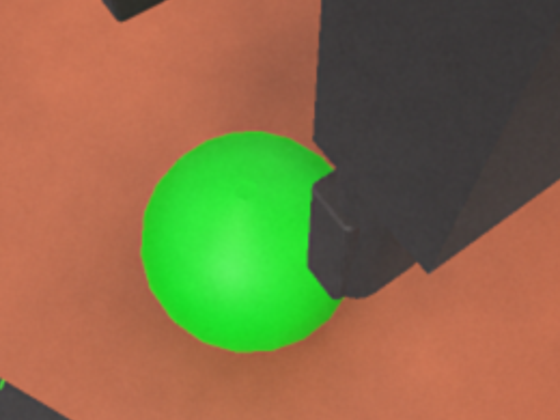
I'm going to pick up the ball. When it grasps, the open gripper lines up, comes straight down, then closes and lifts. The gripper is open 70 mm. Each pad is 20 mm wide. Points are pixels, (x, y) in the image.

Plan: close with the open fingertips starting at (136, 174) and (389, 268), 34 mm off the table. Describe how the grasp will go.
It's held firmly, and lifts cleanly.
